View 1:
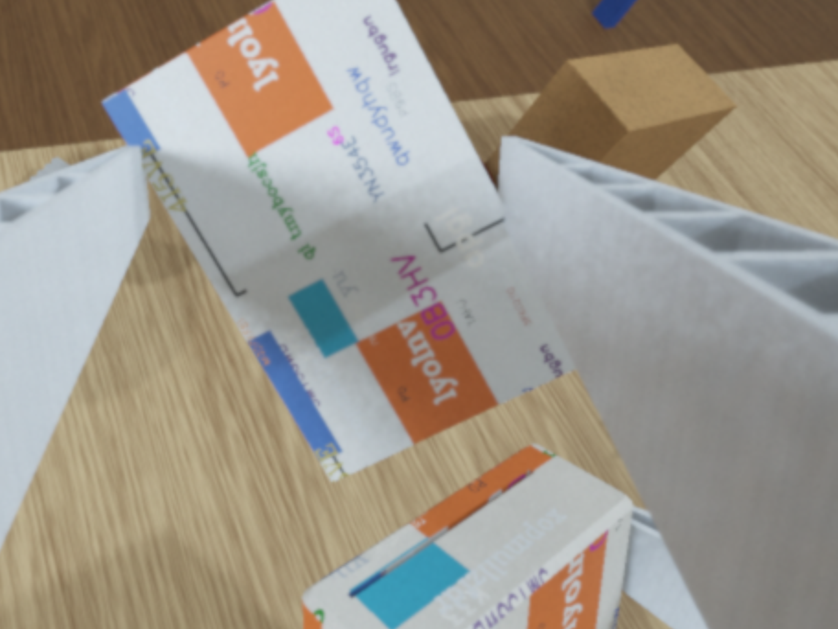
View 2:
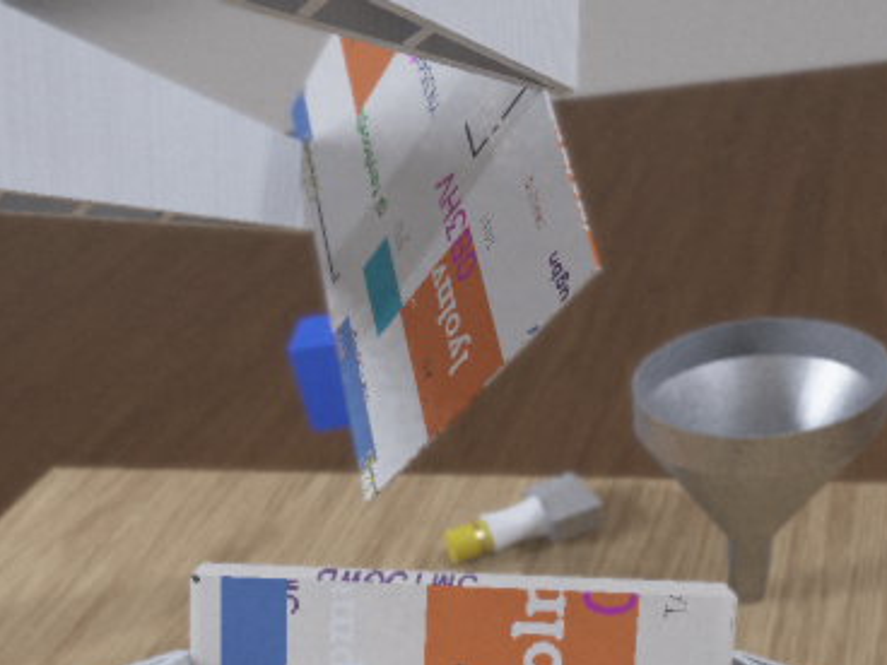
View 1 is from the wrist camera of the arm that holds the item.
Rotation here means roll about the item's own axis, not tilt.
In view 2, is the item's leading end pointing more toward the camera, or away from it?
Toward

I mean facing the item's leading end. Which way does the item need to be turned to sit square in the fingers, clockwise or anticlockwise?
Clockwise
